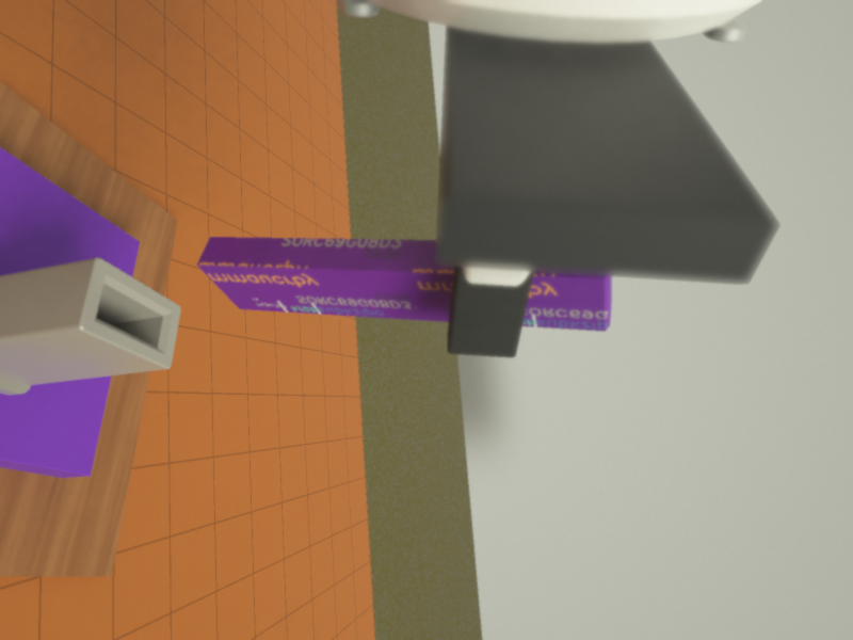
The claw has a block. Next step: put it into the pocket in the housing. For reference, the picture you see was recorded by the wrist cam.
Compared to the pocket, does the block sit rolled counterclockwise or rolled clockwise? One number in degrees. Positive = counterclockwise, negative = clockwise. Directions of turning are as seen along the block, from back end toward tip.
-9

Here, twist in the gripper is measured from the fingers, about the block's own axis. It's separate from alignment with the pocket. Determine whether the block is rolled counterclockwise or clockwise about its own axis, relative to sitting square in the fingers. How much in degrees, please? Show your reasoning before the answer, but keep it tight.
Across its tip, its midline runs from (217, 284) to (226, 264)
Square in the fingers, that would run from (215, 282) to (228, 266)
So it's rolled about 16° counterclockwise
So: Counterclockwise, 16°

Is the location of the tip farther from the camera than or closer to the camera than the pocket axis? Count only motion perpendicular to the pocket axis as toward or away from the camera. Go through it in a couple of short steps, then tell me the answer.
Tip at (222, 274), pocket at (137, 316)
Gap along the axis ≈ 19.2 mm
Pushed straight in, it lands at (155, 285)
Its miss has a component of 24.0 px farther from the camera
Scale that way ≈ 2.96 px/mm
Offset = 24.0 / 2.96 = 8.1 mm
So: Farther

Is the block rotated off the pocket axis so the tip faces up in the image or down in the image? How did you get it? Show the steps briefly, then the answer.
Tip at (222, 274)
50 mm back along its center line: (420, 282)
If it were straight, that would be at (422, 241)
The difference has a component of 39.8 px down in the image
At about 4.73 px/mm, that's 39.8 / 4.73 = 8.4 mm
Its back end leans asin(8.4 / 50) = 10° that way, so its tip points up in the image
So: Up

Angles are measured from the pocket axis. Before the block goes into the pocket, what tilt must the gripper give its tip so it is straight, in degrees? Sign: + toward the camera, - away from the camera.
+4°

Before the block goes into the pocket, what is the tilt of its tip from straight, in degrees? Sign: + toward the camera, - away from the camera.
-4°

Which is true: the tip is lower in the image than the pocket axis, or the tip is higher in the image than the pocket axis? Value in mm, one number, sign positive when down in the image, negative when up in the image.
-6.6

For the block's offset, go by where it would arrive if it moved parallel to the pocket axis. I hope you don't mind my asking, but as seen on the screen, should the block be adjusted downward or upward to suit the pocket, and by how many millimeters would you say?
Downward, 6.6 mm

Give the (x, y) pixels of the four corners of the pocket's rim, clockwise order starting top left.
(109, 282), (168, 315), (162, 347), (101, 317)

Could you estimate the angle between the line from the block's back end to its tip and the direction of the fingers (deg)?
77°

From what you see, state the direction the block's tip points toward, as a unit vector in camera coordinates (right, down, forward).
[-0.95, -0.06, 0.32]
